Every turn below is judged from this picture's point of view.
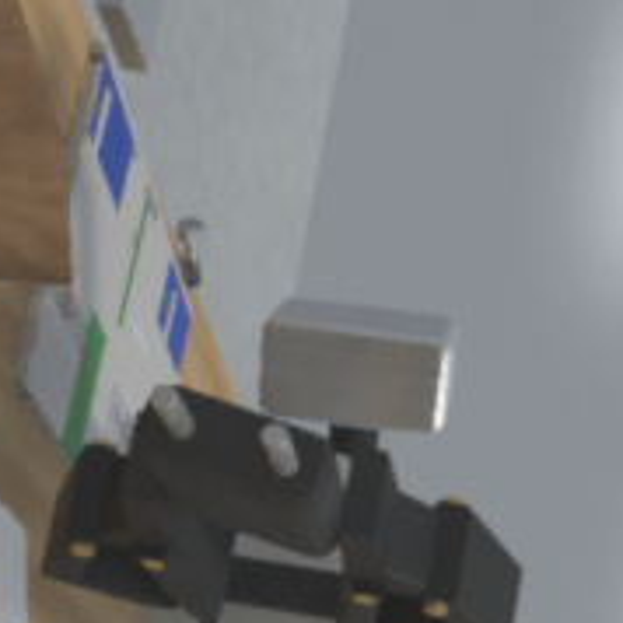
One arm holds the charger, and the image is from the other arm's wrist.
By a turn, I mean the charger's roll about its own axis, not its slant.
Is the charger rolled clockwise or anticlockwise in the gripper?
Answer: Clockwise
